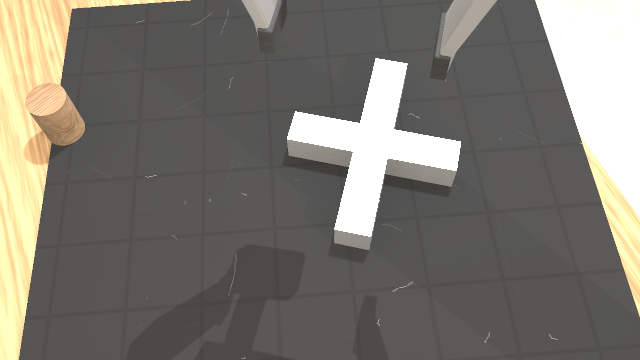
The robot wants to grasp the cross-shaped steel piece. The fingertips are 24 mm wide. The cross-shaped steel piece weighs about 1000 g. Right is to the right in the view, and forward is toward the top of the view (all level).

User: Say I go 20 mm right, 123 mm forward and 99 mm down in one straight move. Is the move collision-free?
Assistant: Yes.
